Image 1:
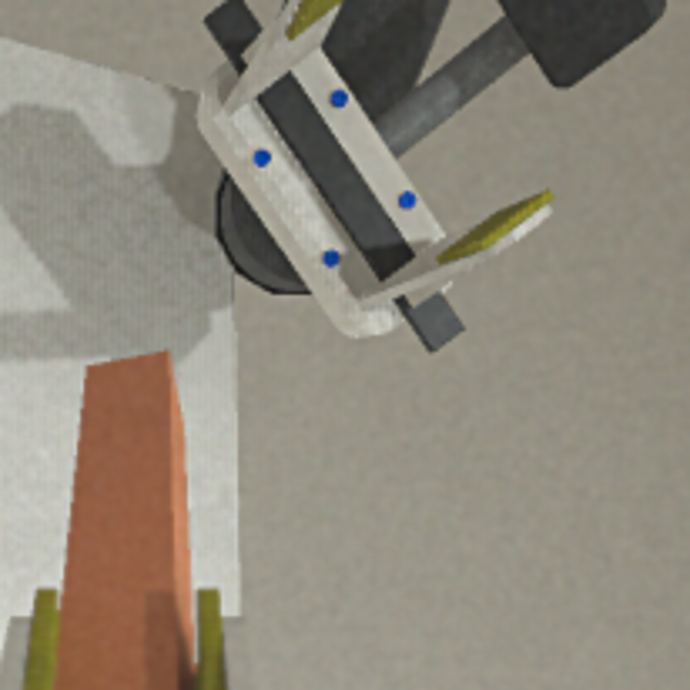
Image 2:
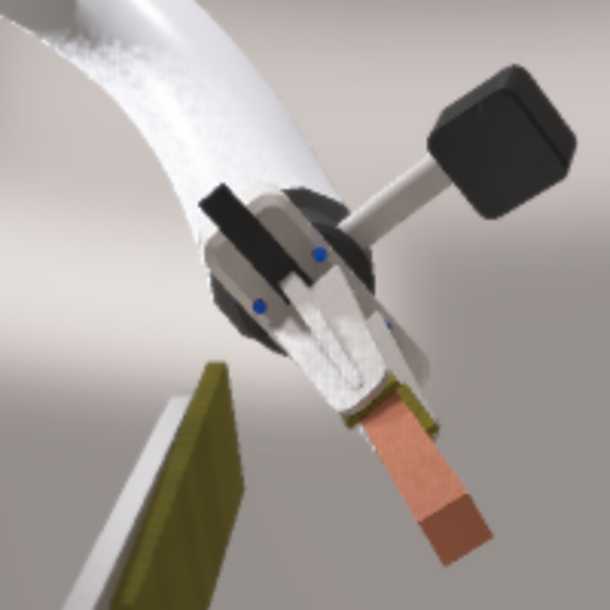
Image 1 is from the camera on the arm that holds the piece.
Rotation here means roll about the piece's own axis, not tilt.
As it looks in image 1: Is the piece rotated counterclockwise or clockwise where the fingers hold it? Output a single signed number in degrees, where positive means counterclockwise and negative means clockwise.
11.0
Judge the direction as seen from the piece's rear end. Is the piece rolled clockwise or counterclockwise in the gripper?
Counterclockwise
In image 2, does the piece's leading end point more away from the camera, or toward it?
Toward
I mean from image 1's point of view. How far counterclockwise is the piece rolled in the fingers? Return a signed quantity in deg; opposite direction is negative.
11.0
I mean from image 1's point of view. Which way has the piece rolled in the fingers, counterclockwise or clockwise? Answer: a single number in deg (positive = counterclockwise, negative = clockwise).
11.0
